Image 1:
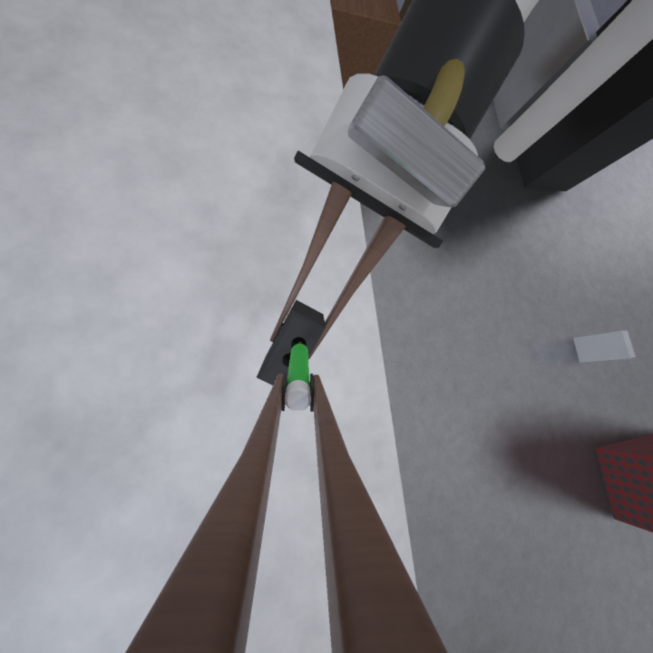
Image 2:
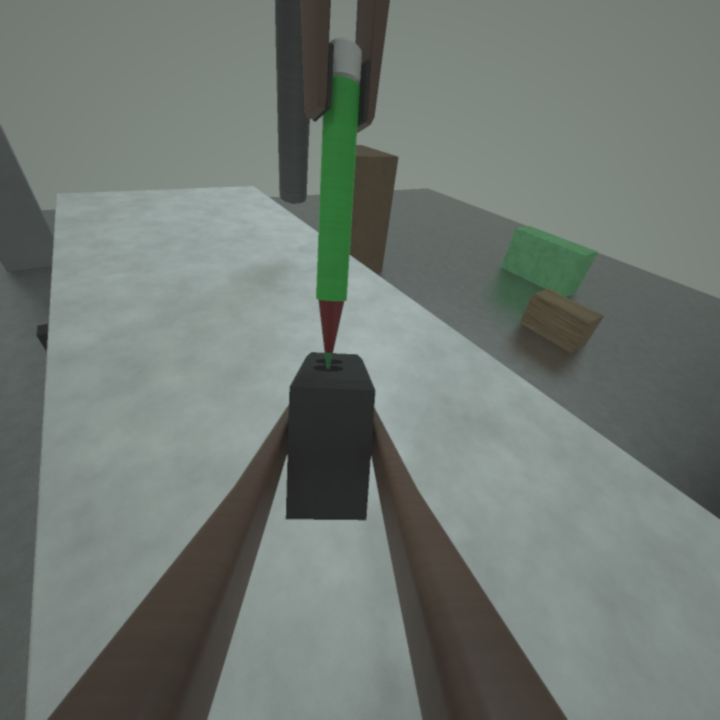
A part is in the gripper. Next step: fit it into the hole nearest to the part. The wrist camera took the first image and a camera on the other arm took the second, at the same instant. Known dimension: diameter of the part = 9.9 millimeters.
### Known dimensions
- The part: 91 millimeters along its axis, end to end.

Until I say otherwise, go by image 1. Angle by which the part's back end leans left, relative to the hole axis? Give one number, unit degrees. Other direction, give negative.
-1

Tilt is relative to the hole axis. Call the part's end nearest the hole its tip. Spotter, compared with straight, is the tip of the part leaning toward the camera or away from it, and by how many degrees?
Away from the camera, 5°

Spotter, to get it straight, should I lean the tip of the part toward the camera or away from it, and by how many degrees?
Toward the camera, 5°

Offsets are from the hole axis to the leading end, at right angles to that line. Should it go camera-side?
No.

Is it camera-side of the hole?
Yes.
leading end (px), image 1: x=299, y=342
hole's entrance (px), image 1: x=298, y=344
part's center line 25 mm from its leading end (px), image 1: x=299, y=352
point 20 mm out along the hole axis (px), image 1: x=297, y=355
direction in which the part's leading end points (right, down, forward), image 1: [-0.08, -0.17, 0.98]
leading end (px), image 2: x=328, y=368
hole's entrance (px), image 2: x=328, y=368
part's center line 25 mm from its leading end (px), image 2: x=331, y=293
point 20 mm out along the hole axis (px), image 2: x=331, y=309
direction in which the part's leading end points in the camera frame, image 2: [-0.07, 0.97, 0.24]
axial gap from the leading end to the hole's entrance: 0.2 mm
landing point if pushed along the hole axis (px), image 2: x=328, y=369
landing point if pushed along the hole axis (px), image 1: x=299, y=342
